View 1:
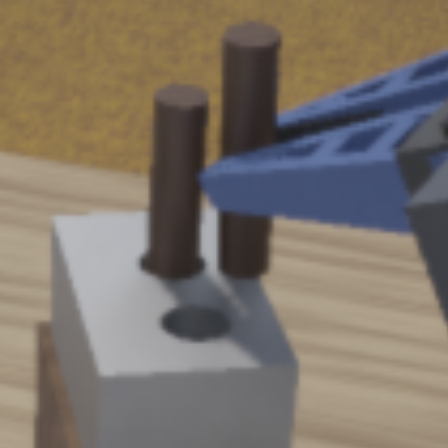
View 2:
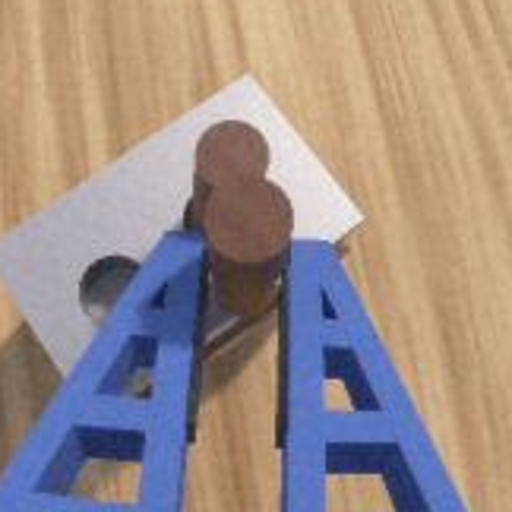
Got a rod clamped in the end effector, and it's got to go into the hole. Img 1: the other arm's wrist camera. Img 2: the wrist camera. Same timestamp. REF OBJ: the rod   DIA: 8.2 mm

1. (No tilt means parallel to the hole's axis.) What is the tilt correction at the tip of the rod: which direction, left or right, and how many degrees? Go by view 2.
Left, 4°
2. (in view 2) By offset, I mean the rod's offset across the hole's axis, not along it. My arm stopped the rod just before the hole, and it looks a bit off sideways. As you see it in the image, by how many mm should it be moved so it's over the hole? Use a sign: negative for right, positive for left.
+17.9 mm
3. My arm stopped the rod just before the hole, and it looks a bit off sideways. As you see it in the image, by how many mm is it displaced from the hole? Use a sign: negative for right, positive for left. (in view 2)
-17.9 mm
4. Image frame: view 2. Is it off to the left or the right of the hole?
right
